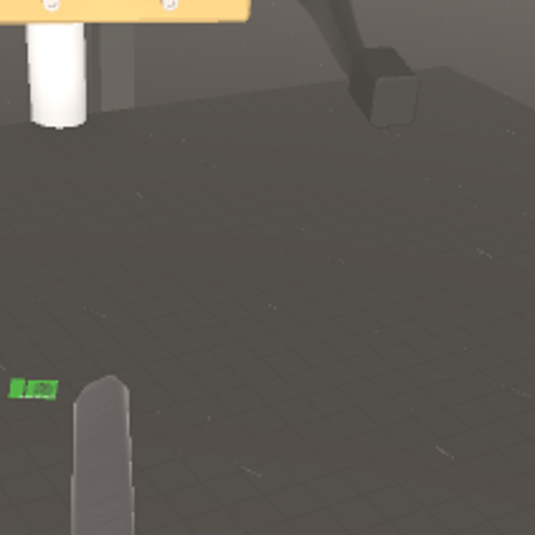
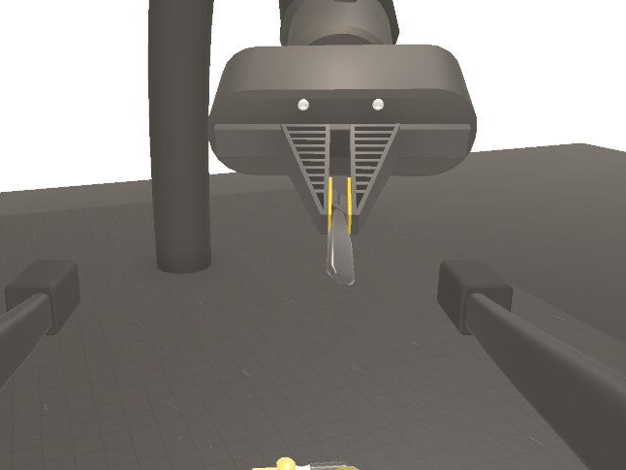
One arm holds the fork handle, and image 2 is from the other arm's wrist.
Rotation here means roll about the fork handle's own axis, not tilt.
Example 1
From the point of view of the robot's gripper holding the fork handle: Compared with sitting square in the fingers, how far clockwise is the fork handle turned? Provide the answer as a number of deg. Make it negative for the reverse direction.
-29.4
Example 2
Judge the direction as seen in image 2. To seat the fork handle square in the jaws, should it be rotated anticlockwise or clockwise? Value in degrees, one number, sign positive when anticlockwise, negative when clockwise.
29.4
